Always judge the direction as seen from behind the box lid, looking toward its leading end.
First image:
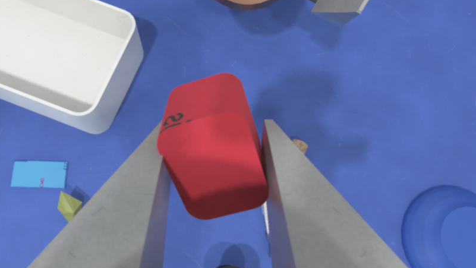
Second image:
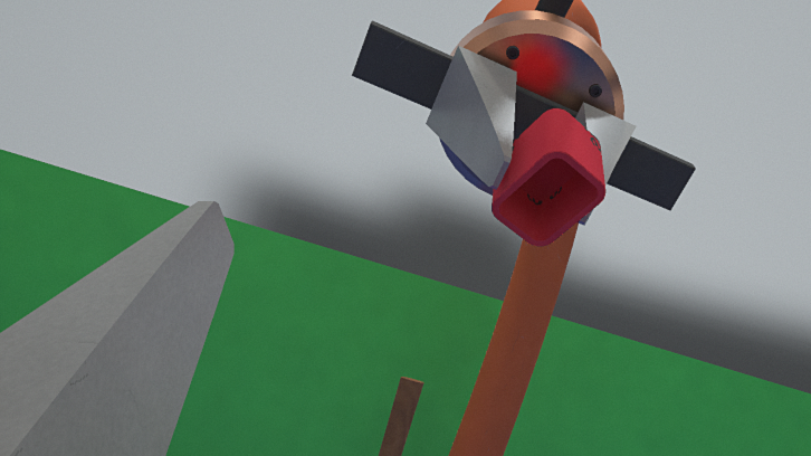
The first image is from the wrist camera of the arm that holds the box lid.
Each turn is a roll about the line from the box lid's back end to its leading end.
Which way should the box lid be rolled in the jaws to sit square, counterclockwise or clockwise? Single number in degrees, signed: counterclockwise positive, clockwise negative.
-18
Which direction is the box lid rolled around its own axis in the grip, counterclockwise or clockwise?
Counterclockwise
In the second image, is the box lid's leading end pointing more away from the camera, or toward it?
Toward
